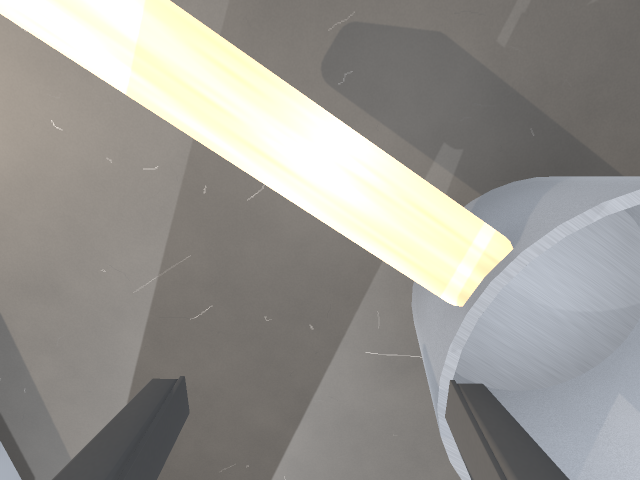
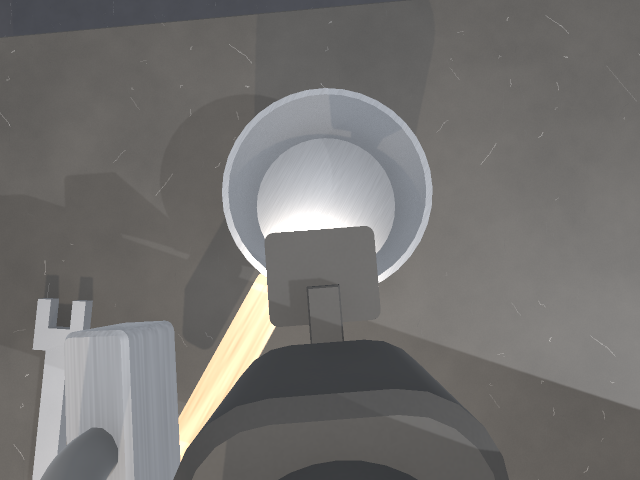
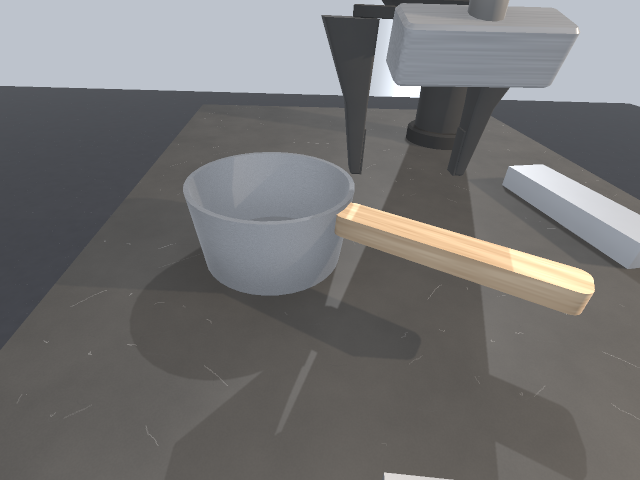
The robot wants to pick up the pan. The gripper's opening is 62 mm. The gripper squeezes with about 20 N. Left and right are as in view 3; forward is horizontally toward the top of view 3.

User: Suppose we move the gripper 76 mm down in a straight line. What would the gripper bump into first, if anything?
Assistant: The pan
